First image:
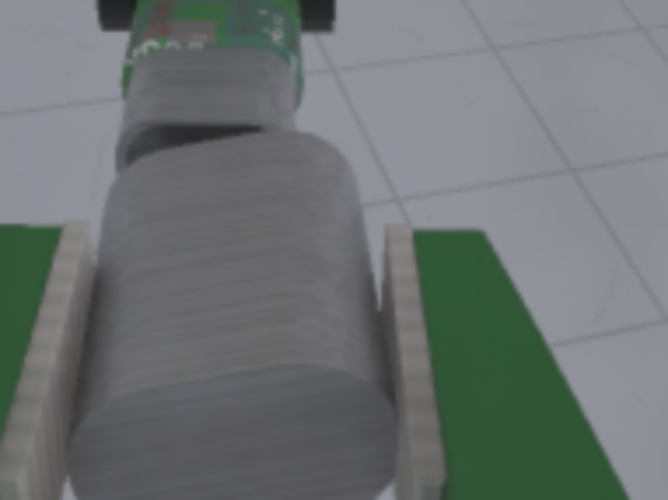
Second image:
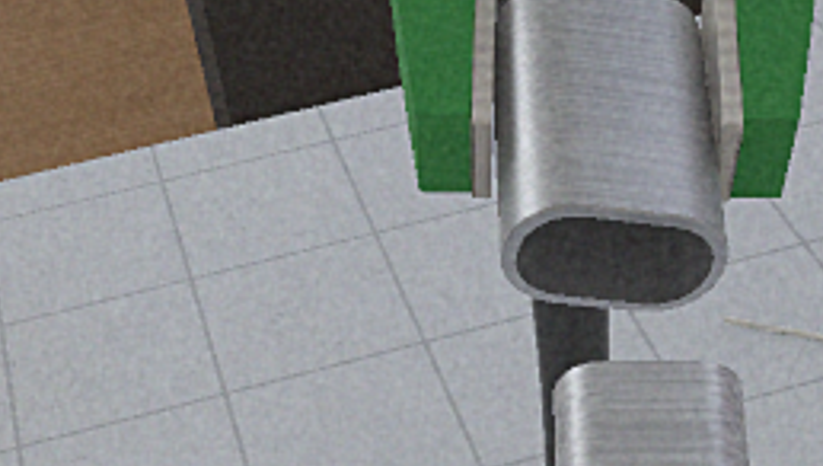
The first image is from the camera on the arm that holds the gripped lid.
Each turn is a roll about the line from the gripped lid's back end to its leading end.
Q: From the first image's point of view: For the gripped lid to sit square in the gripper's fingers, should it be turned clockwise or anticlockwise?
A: clockwise
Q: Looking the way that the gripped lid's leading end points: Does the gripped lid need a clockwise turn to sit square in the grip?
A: yes
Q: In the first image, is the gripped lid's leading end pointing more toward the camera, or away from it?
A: away
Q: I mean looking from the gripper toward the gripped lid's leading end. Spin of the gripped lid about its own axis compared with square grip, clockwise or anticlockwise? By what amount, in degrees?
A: anticlockwise, 11 degrees
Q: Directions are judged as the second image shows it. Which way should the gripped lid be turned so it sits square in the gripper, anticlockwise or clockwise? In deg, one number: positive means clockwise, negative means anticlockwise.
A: -11
